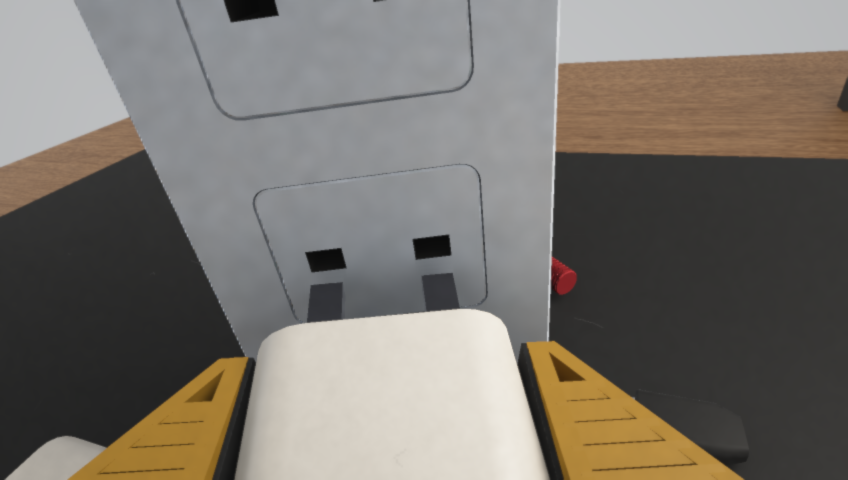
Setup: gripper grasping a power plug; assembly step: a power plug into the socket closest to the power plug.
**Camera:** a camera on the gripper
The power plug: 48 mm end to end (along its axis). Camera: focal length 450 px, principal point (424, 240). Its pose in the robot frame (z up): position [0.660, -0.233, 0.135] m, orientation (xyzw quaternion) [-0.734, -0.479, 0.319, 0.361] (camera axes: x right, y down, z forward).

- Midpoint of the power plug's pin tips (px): (383, 283)
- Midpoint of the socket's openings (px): (378, 253)
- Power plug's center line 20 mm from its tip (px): (387, 371)
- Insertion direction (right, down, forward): [-0.04, -0.54, 0.84]
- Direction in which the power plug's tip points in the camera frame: [-0.11, -0.68, 0.72]
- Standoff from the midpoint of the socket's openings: 4 mm
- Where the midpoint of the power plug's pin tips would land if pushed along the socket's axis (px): (383, 272)
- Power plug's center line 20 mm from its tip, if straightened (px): (378, 358)
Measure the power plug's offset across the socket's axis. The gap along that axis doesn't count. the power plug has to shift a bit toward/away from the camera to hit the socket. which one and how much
toward, 5 mm
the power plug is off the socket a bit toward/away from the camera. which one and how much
away, 5 mm
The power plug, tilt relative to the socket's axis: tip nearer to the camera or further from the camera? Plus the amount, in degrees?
10° nearer
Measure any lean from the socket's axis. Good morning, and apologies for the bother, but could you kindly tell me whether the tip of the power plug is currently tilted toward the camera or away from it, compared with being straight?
Toward
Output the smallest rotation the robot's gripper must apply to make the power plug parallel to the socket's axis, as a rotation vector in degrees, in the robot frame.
[-3, -11, -3]
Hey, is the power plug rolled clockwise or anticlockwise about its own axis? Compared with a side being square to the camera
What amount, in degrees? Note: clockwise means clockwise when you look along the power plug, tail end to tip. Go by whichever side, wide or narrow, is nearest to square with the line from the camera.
2° anticlockwise
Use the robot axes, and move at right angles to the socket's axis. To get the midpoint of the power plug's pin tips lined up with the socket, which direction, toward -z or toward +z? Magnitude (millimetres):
5 mm +z
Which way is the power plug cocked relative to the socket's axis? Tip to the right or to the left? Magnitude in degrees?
5° left
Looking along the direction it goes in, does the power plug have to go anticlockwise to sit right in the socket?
Yes
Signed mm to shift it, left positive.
1 mm
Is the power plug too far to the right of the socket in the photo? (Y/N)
Y
